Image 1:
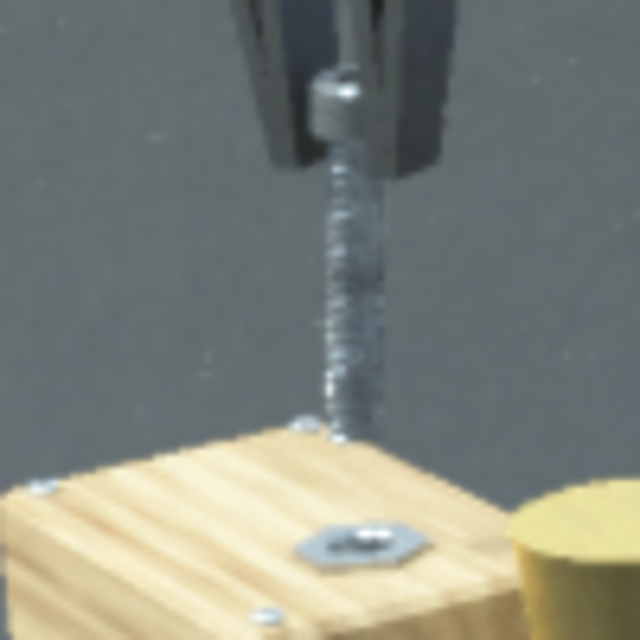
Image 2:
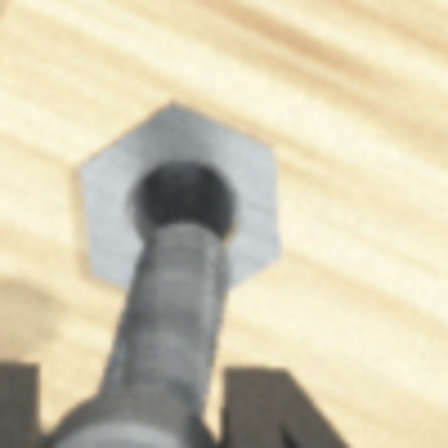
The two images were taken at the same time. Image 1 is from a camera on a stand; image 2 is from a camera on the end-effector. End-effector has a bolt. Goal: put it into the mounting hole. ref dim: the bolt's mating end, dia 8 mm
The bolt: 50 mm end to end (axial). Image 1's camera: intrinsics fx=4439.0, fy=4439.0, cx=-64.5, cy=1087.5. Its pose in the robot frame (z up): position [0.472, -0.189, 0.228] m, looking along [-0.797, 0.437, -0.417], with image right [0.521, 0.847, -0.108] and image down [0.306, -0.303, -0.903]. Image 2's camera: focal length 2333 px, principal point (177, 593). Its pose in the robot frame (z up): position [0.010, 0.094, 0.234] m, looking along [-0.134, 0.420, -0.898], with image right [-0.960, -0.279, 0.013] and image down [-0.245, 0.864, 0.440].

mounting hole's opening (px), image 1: (361, 542)
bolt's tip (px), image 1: (354, 437)
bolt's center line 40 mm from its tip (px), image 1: (357, 150)
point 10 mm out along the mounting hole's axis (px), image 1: (356, 473)
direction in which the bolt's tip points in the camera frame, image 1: [0.03, 0.88, 0.47]
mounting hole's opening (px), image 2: (182, 213)
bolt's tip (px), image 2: (184, 267)
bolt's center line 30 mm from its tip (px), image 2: (151, 402)
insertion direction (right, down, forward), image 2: [-0.01, -0.44, 0.90]
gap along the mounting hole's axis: 1.51 cm
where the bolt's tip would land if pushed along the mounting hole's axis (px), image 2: (182, 213)
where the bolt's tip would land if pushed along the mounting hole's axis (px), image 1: (362, 542)
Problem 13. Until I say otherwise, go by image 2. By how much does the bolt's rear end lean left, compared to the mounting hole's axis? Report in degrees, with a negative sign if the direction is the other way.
5
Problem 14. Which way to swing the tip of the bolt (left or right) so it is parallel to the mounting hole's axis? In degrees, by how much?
left, 5°
